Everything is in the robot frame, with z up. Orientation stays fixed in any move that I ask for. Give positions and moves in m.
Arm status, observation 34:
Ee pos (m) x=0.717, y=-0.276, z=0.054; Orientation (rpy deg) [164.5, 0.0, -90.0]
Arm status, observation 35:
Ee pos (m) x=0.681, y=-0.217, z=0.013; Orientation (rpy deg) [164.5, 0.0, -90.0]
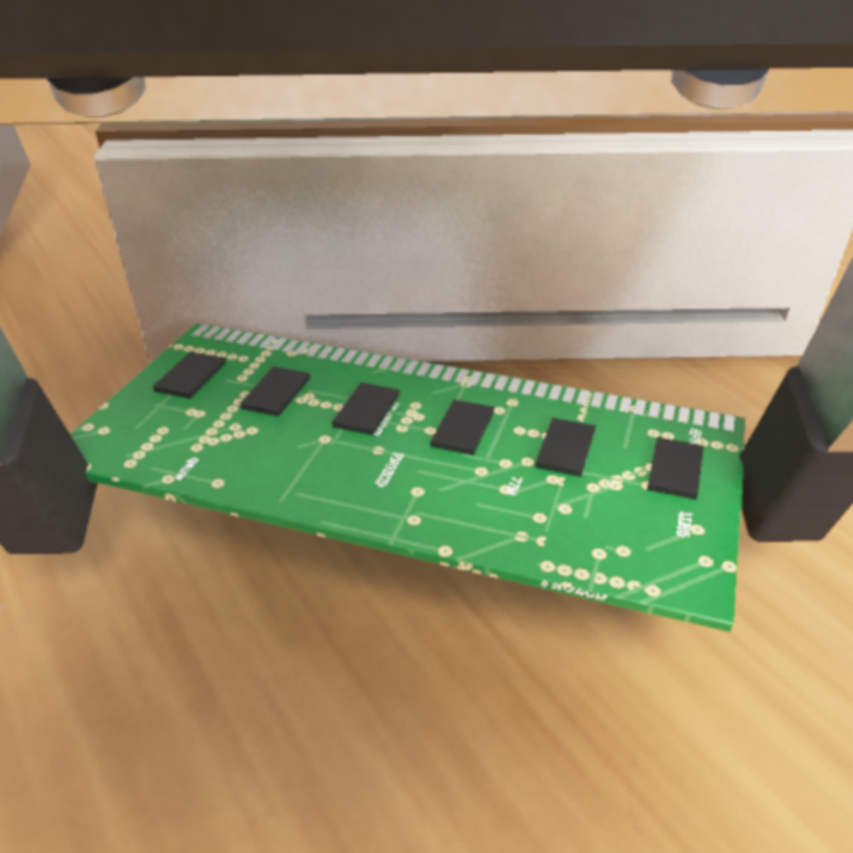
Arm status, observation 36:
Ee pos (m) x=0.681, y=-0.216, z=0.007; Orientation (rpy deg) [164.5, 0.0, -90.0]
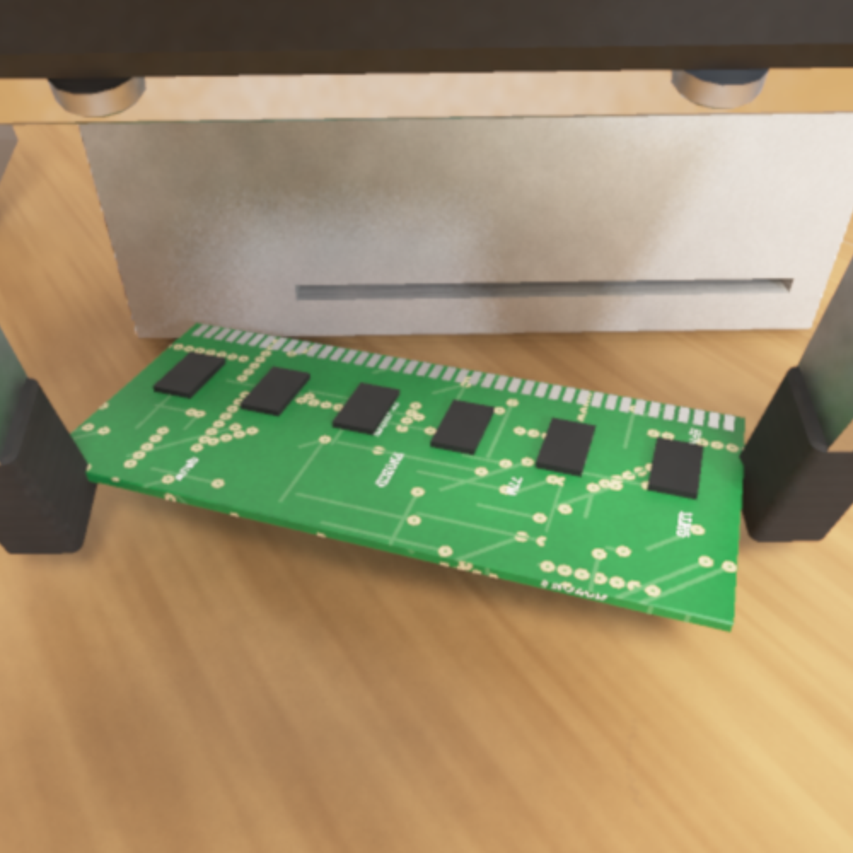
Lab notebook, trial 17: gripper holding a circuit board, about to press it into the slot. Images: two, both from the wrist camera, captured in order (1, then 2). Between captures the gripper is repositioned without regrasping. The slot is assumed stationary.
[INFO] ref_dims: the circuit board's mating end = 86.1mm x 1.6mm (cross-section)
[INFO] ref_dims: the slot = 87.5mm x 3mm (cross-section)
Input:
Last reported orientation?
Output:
[164.5, 0.0, -90.0]
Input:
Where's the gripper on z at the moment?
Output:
0.007
